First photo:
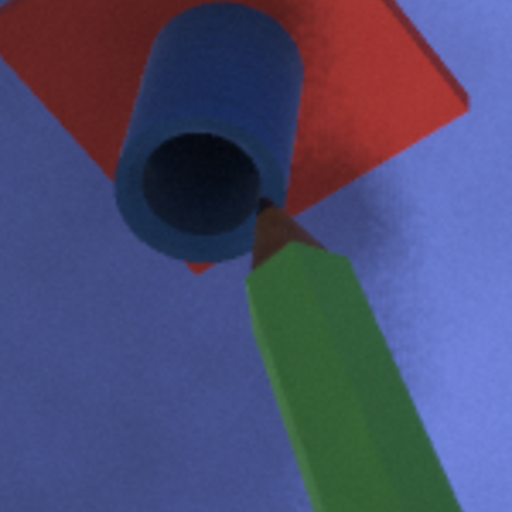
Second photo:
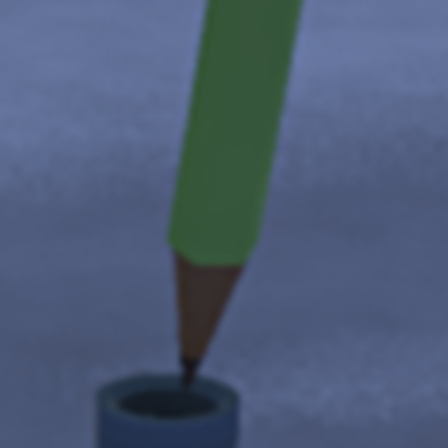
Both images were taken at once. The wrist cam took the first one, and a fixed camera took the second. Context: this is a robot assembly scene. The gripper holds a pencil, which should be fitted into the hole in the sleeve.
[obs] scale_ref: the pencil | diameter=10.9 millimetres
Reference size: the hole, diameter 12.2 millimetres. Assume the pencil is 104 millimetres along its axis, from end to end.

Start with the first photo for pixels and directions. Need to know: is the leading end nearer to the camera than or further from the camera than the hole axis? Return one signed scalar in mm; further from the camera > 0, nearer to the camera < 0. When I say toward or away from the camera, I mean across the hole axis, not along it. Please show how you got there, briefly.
The first photo: leading end at (263, 200), hole at (199, 190)
The second photo: leading end at (186, 386), hole at (167, 397)
Let g be the gap along the axis, d the offset away from the first photo's camera, and s the offset to the right in the first photo
s ≈ 6.4 mm
In the first photo it looks -0.3 mm out along the axis: 0.52 g + 0.85 d - 0.02 s = -0.3
In the second photo it looks 1.4 mm out along the axis: 0.93 g + 0.02 d - 0.36 s = 1.4
Solving: g = 4.0 mm, d = -2.7 mm
Final answer: -2.7

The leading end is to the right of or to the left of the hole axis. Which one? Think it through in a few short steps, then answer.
Leading end at (263, 200), hole at (199, 190)
Gap along the axis ≈ 4.0 mm
Pushed straight in, it lands at (267, 180)
Its miss has a component of 63.9 px to the right
Scale that way ≈ 10.0 px/mm
Offset = 63.9 / 10.0 = 6.4 mm
Final answer: Right

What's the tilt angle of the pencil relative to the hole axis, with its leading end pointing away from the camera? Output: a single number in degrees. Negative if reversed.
8

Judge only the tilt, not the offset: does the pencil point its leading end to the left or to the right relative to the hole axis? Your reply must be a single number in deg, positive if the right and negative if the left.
-13
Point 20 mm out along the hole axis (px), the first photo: (175, 302)
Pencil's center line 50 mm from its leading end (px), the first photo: (370, 472)
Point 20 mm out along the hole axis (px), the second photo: (169, 238)
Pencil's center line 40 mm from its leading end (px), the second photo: (239, 90)
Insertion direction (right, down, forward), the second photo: [0.03, 0.93, 0.36]
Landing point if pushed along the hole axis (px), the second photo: (185, 417)

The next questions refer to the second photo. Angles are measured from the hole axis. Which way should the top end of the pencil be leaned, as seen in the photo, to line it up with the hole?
Left

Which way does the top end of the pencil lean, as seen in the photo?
Right
